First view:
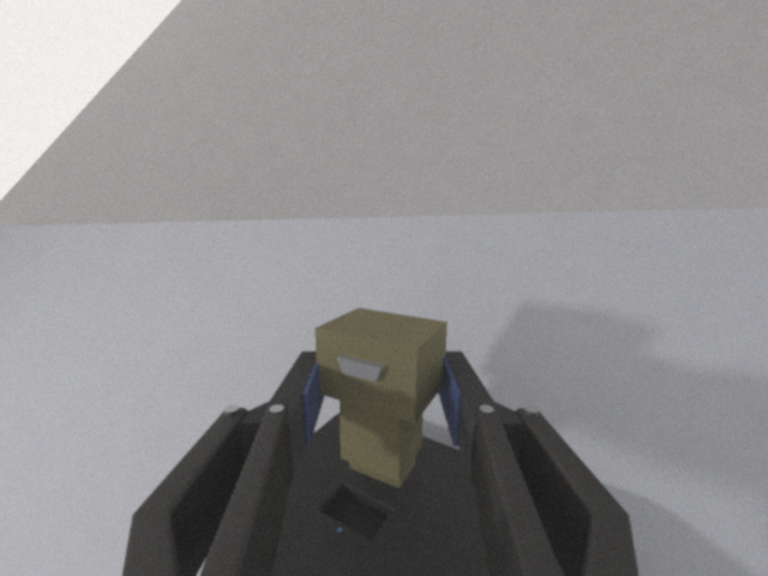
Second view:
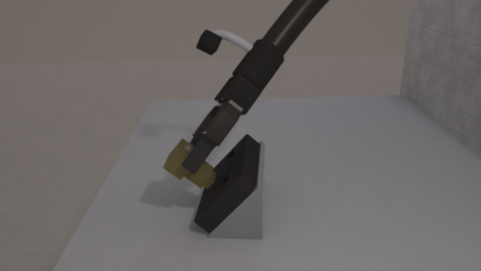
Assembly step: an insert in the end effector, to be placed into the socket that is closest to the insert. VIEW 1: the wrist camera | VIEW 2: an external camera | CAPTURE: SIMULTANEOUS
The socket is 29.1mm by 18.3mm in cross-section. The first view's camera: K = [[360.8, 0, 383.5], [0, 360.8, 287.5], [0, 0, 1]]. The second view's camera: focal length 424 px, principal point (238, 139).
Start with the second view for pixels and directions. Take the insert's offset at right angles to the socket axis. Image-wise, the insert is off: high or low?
Low
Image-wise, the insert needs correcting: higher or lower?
Higher
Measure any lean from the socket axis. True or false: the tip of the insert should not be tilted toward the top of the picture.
True
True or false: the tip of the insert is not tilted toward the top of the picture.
False
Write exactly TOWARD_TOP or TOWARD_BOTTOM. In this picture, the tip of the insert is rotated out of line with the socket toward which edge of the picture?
TOWARD_TOP
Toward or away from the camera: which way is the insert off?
Away from the camera
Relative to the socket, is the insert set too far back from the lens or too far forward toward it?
Too far back from the lens, 11 mm.
